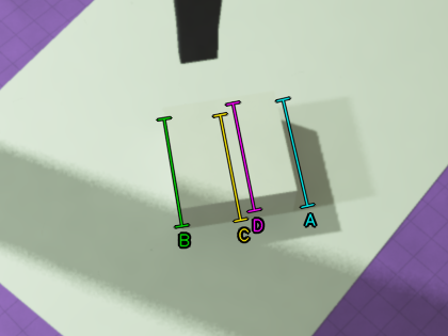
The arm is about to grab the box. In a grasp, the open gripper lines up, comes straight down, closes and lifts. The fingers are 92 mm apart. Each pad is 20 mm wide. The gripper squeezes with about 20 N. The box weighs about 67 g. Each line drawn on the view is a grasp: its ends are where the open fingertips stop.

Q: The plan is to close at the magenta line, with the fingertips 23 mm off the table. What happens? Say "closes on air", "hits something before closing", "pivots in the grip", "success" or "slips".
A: success
